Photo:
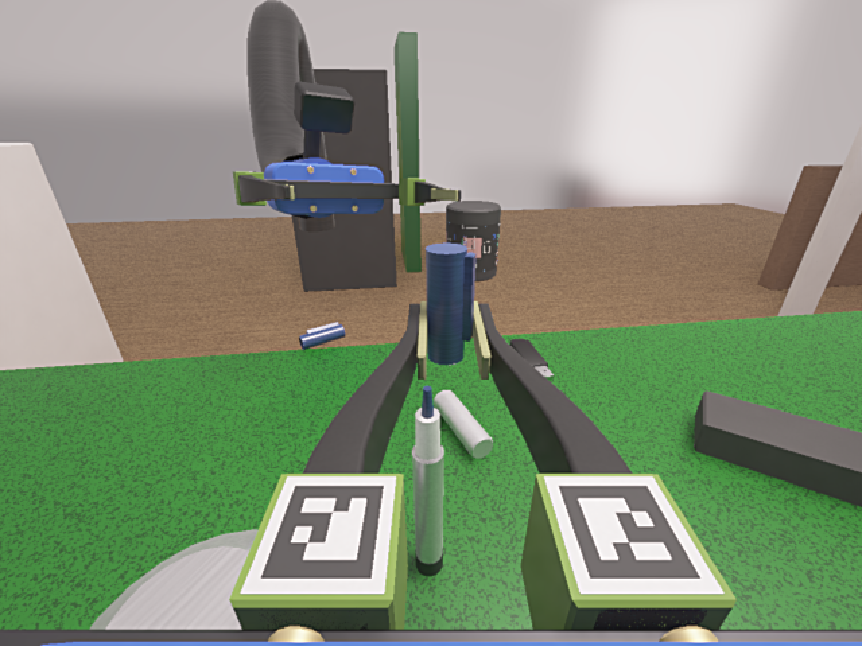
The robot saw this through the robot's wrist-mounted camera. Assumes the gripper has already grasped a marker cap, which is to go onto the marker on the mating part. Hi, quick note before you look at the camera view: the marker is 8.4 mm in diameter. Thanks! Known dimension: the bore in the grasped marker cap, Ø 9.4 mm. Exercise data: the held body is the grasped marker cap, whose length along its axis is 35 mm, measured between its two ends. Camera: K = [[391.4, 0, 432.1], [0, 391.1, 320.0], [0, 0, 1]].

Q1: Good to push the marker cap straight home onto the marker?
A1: Not yet. Shift the marker cap 0.6 cm left and 0.8 cm to the near side. Then push it straight on.
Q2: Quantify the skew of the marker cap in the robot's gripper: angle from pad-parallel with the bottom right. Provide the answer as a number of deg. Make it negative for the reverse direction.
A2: 0.5
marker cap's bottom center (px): (445, 356)
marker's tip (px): (427, 388)
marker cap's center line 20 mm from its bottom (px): (446, 297)
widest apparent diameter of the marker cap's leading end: 37 px
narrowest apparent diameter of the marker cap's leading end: 19 px
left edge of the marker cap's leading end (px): (427, 356)
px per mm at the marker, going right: 3.3
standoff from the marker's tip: 0.7 cm
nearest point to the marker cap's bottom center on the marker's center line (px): (427, 369)
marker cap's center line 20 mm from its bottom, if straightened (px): (446, 297)
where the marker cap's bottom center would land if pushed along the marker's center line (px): (445, 374)
